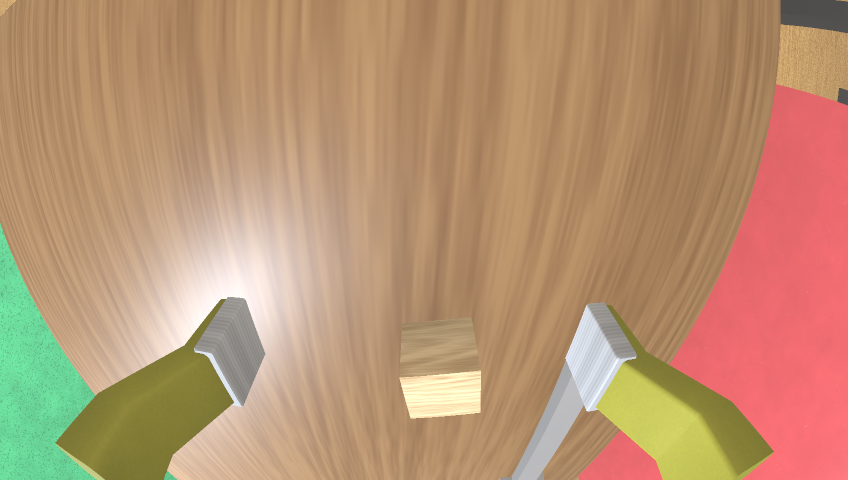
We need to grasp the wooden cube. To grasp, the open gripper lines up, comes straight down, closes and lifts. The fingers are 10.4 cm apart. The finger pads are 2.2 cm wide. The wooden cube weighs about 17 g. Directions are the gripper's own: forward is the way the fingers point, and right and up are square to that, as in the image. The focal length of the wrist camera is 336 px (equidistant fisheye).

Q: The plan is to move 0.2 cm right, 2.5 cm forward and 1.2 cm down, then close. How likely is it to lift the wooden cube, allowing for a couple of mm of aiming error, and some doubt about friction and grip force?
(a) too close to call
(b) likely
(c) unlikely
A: c

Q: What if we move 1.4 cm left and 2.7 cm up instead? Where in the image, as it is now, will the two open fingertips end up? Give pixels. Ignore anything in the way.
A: (197, 256) and (557, 264)
